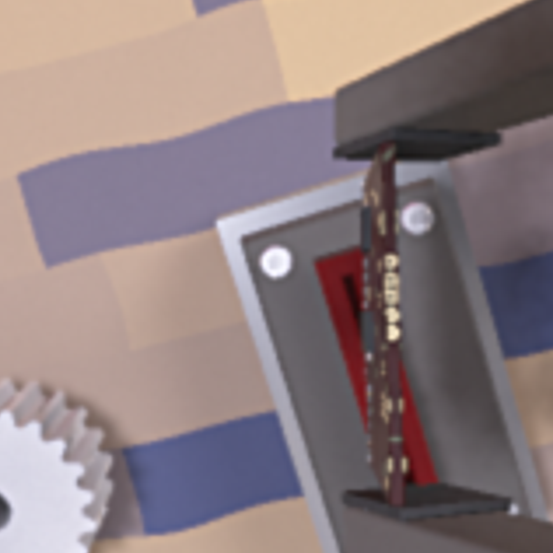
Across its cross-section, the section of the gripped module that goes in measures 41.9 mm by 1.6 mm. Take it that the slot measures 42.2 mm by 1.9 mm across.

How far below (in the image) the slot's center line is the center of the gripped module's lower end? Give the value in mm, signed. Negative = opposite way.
-18.2
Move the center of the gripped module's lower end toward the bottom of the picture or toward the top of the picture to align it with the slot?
Down
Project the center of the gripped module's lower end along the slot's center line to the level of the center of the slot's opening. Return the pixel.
(357, 287)
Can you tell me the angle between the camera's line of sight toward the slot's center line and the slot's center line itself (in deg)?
15 degrees
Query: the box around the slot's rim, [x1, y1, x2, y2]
[342, 275, 417, 491]
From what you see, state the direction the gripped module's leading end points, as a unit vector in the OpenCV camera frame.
[0.04, 0.02, 1.00]
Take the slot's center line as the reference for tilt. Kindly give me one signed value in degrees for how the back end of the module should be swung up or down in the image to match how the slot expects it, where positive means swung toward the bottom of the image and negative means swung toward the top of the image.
+12°
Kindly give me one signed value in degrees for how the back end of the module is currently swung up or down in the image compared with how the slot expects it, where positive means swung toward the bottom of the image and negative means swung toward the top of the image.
-12°
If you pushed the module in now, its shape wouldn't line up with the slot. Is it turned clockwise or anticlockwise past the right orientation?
It's turned clockwise past it.
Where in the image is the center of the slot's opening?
(380, 385)
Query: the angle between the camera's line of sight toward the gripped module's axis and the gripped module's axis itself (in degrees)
4 degrees
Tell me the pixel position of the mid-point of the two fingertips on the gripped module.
(387, 323)
